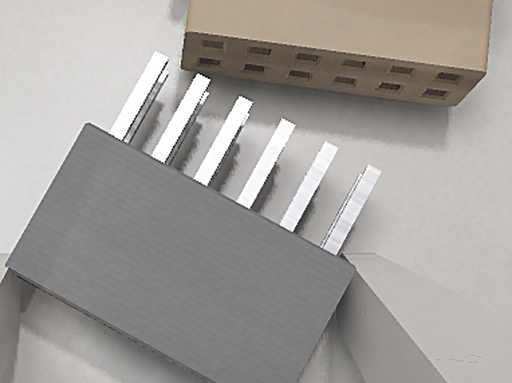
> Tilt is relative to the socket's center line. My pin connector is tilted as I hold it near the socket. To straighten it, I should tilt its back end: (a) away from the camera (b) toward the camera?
b
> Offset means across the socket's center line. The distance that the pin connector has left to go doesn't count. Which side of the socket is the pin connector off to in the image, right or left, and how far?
Left, 6.0 mm
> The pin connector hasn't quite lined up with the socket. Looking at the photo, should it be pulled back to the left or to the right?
It should be pulled back to the right.
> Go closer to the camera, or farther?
Farther.
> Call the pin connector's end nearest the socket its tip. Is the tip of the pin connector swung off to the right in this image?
Yes.
